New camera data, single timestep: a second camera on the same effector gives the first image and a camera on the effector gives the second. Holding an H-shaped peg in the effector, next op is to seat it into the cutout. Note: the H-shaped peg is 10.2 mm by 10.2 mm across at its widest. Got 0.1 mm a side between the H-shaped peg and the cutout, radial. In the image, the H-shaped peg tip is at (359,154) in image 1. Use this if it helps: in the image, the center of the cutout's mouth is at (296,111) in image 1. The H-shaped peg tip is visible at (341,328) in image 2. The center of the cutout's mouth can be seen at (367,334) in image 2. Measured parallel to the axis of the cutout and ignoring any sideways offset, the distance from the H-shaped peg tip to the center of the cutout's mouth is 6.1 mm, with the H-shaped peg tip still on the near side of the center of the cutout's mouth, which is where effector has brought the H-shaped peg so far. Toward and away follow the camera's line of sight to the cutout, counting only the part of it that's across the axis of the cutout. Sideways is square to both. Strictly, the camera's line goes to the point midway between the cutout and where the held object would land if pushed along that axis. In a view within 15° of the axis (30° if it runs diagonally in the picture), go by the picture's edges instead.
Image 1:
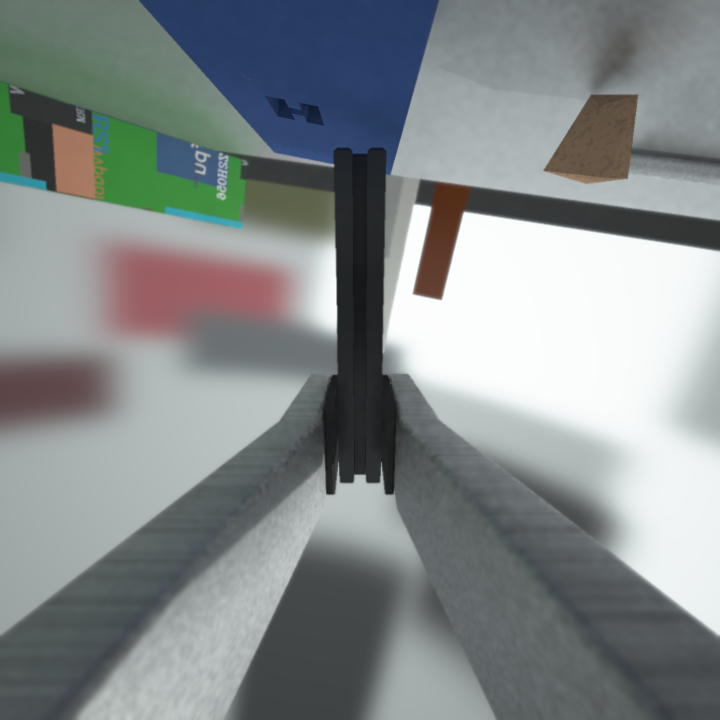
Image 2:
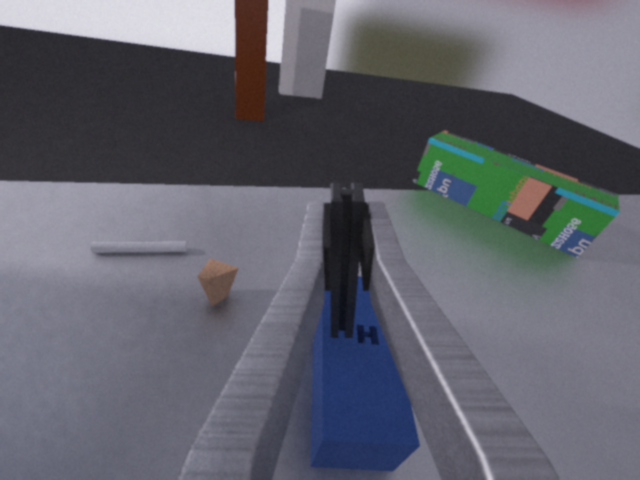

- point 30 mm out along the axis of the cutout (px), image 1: (280,260)
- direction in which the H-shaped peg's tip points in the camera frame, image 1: [0.00, -0.97, -0.26]
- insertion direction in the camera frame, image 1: [0.18, -0.94, -0.28]
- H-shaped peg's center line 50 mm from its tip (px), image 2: (344,249)
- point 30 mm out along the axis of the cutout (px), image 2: (385,294)
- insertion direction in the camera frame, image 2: [-0.16, 0.77, 0.62]
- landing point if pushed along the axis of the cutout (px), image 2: (338,336)
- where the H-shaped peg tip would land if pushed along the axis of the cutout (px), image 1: (365,120)
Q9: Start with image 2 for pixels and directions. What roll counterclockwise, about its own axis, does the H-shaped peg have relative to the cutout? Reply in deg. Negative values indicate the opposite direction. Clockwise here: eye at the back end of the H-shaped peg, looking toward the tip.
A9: -1
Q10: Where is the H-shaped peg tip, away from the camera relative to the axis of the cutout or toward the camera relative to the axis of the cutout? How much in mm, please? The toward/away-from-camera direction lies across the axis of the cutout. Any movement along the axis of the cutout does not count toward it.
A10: toward, 8.1 mm
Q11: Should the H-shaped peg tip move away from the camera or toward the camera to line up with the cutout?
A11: away
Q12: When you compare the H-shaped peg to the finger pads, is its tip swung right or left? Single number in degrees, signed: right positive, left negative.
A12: 0
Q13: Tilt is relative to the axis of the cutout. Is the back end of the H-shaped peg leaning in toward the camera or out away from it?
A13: toward
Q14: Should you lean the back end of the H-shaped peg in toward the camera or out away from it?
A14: away
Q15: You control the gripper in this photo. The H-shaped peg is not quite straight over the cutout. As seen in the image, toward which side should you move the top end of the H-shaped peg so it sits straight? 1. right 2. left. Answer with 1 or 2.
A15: 1
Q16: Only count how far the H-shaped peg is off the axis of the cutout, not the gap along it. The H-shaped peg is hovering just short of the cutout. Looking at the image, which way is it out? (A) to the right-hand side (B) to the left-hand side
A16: B
